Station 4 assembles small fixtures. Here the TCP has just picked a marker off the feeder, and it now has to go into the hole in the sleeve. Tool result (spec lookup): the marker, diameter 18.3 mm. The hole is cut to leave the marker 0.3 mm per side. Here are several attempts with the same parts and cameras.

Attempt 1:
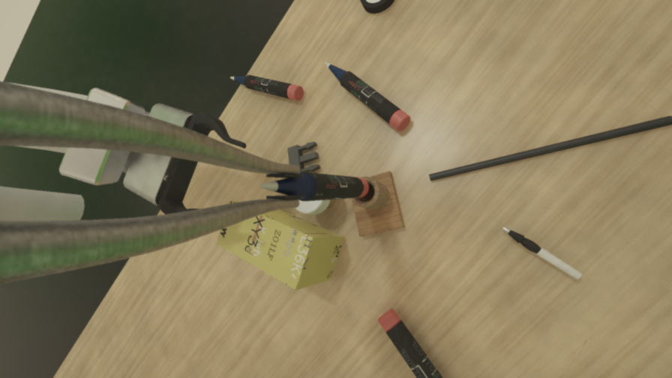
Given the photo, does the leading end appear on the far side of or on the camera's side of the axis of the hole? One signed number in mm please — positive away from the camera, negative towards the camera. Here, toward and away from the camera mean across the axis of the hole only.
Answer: 4

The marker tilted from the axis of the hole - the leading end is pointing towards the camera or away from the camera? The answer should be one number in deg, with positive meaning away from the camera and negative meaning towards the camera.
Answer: 3

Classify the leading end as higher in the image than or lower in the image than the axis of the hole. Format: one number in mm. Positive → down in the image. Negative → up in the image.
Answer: -2

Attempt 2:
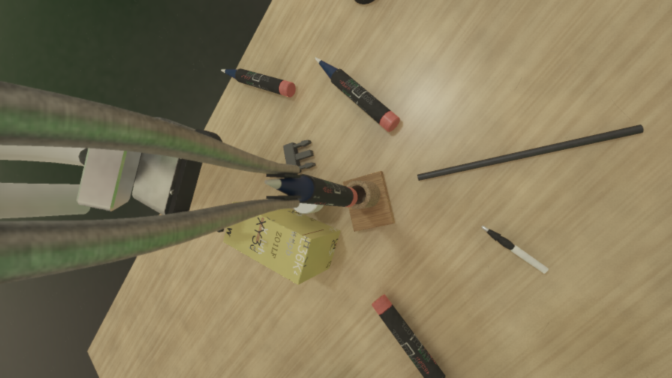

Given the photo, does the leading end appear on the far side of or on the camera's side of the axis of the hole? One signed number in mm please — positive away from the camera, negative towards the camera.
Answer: 0

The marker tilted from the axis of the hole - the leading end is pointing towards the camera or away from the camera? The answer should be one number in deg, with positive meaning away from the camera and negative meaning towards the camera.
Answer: 6

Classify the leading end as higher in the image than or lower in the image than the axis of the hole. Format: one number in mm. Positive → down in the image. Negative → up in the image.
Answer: 2

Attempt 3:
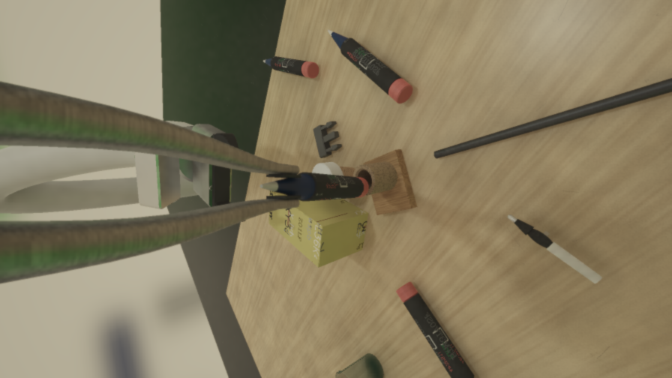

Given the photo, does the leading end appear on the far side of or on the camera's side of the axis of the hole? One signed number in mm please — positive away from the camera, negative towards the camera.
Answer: 1

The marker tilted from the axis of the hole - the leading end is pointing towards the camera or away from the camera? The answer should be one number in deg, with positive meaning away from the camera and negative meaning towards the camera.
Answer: 25

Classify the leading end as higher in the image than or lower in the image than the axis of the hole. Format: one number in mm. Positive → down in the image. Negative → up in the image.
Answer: 6

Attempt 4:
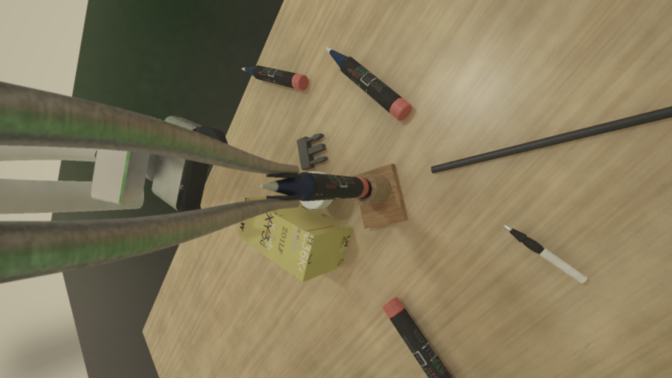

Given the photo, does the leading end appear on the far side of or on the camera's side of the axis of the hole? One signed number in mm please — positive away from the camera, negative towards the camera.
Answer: 0

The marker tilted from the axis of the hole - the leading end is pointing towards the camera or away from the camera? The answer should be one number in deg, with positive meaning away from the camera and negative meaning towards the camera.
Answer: 10

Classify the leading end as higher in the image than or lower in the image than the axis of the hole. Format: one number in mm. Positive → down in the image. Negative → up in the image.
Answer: -2

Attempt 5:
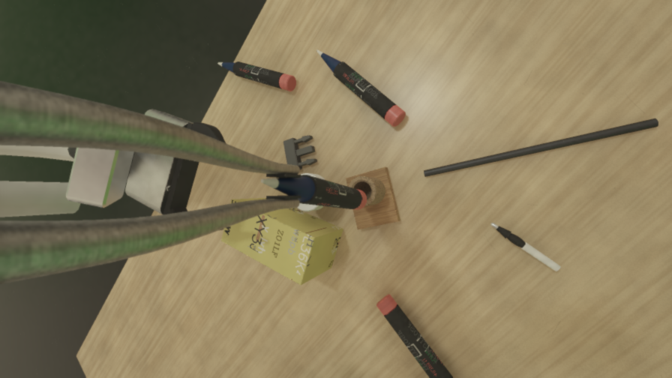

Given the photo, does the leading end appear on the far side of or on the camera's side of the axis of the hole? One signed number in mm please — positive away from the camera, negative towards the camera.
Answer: 0

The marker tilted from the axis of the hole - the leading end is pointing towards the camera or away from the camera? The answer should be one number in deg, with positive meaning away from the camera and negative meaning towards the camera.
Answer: 0

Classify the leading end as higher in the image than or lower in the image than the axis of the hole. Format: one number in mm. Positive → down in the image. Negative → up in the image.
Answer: 8

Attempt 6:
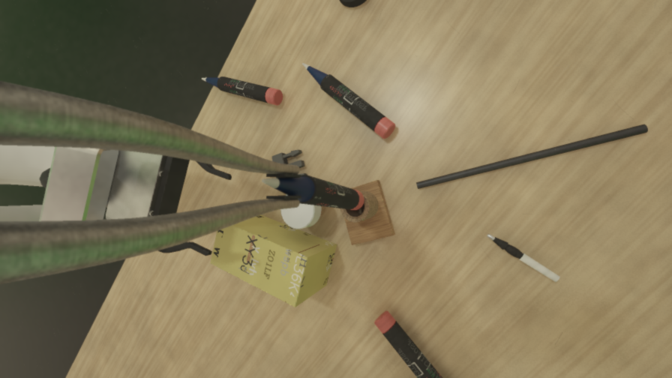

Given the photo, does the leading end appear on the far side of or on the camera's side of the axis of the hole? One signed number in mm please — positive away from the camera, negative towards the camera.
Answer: -2

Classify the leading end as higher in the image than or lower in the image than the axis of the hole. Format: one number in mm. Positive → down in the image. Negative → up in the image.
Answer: -6

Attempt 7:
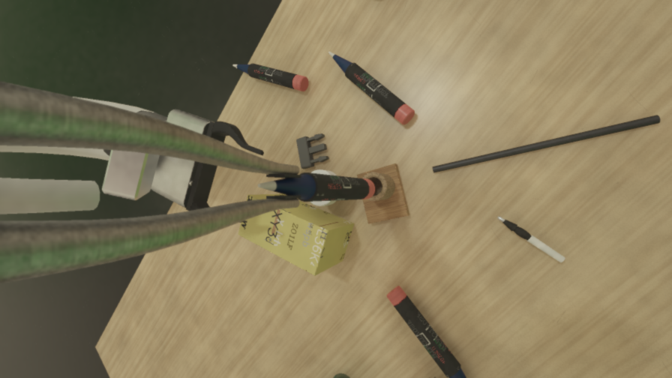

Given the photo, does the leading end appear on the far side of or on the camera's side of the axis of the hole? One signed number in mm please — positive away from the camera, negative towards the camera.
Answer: -3

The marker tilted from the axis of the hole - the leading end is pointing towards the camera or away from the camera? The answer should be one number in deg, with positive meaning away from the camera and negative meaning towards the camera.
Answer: -4

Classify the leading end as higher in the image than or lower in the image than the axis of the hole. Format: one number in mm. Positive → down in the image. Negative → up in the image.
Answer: 2
